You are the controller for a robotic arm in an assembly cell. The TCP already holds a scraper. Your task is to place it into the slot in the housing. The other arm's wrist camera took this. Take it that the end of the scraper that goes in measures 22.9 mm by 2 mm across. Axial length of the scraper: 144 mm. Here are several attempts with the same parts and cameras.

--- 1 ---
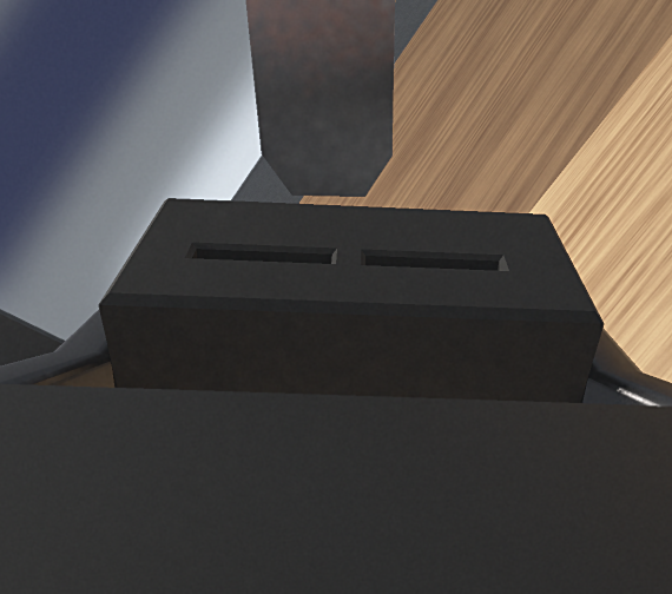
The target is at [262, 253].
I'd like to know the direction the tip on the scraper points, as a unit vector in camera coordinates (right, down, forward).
[0.00, 0.83, 0.55]

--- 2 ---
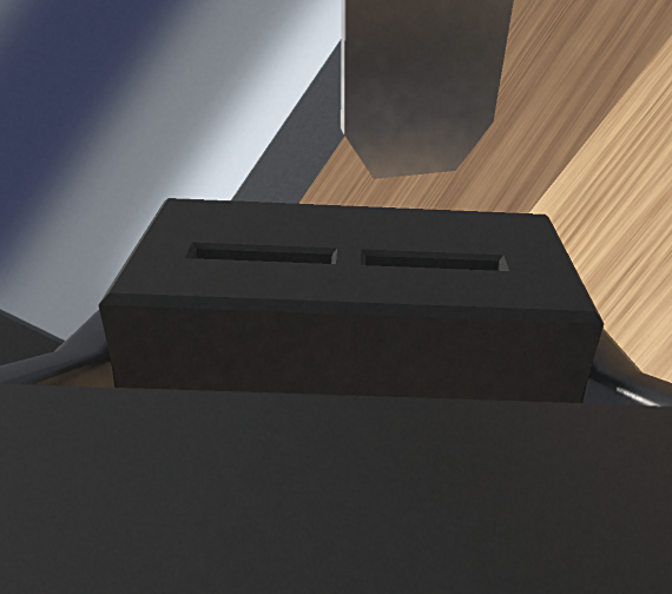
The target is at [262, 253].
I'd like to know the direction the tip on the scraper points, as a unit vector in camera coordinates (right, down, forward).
[-0.04, 0.76, 0.65]

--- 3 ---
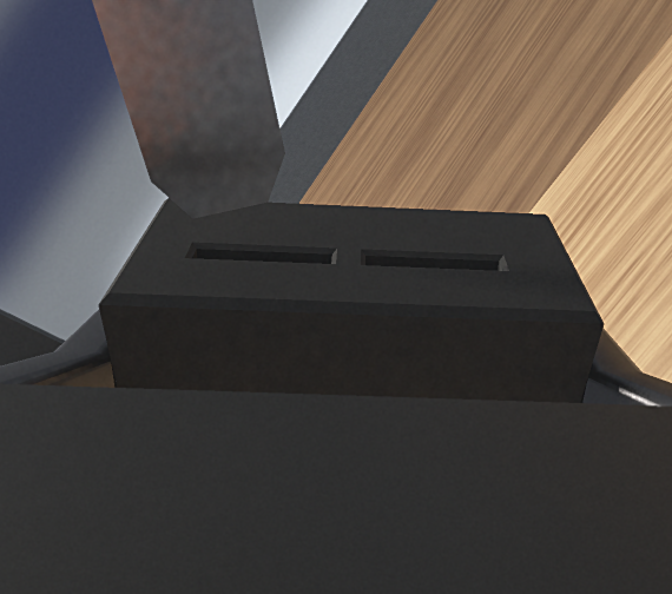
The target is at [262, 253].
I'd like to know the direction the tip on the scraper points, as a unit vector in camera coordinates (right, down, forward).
[0.14, 0.87, 0.48]

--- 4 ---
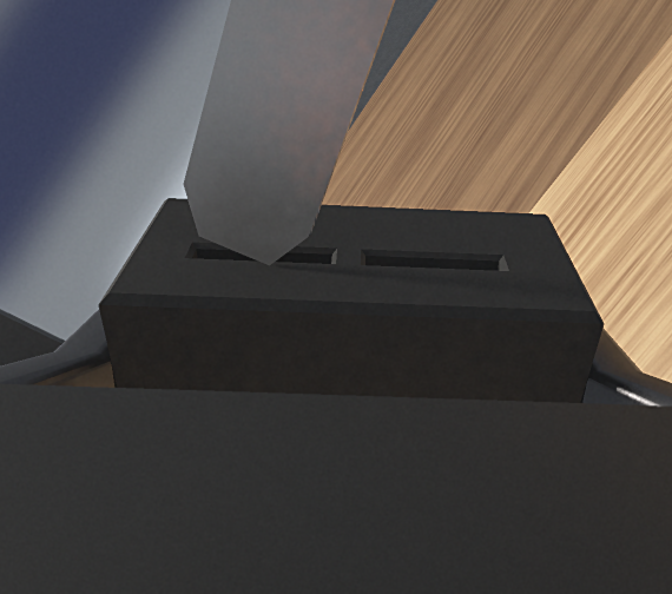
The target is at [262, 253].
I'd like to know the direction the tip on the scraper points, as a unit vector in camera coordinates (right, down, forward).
[-0.36, 0.84, 0.40]

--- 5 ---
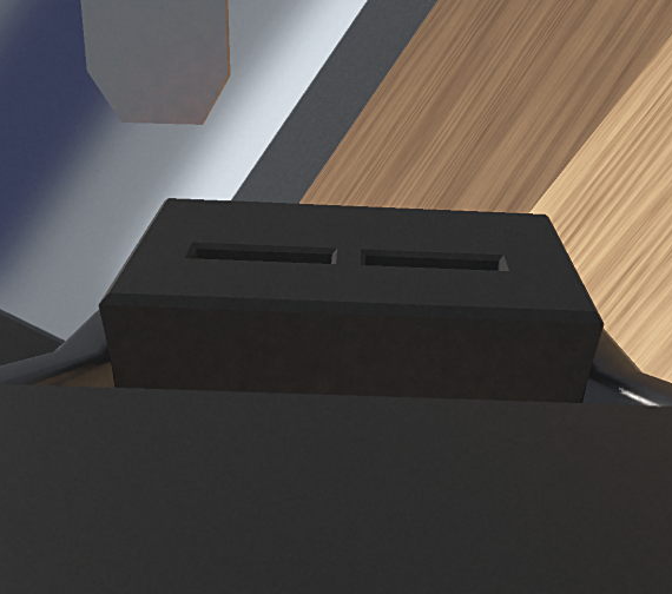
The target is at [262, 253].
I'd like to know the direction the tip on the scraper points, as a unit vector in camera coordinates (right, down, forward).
[-0.03, 0.96, 0.27]

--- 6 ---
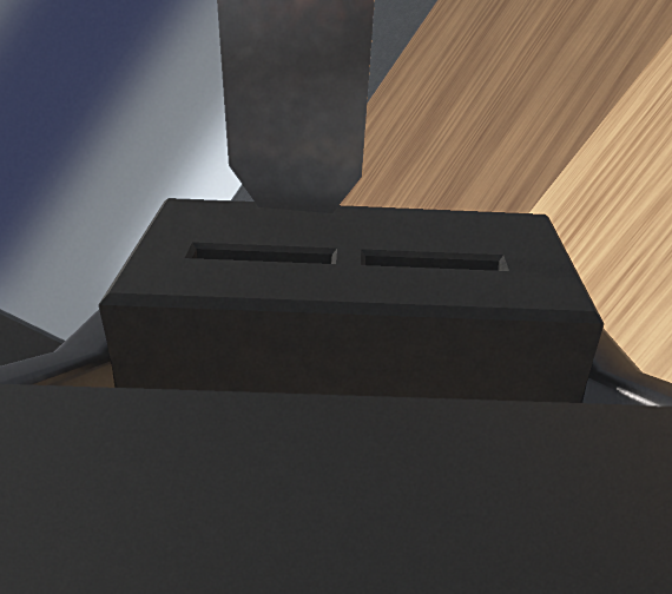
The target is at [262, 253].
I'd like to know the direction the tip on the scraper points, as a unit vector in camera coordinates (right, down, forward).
[-0.08, 0.78, 0.62]

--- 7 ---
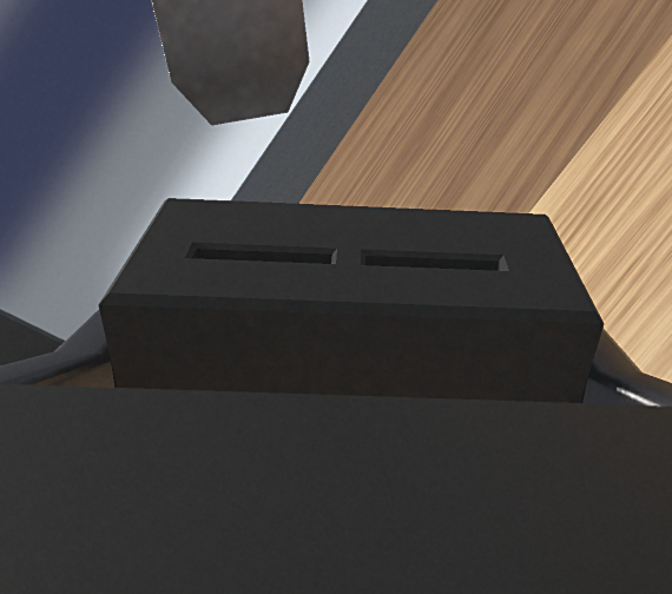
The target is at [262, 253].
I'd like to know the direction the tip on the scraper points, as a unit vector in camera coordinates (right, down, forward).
[0.07, 0.83, 0.55]

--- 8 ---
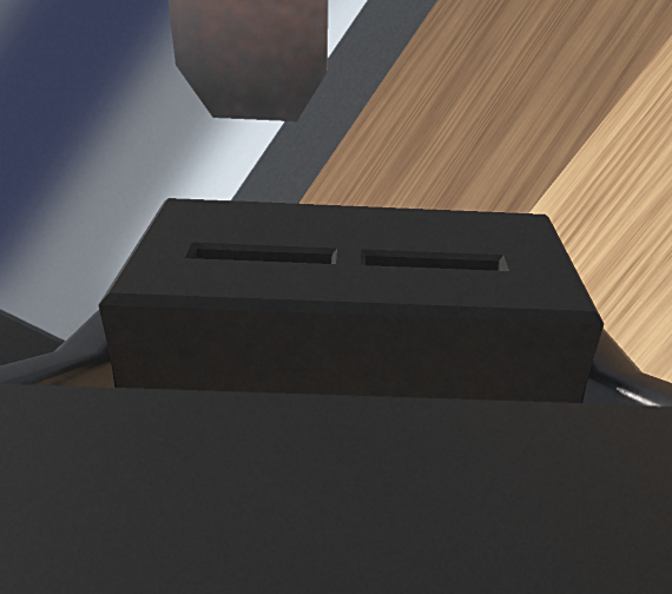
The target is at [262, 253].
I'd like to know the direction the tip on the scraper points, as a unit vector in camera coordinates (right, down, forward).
[-0.05, 0.83, 0.55]
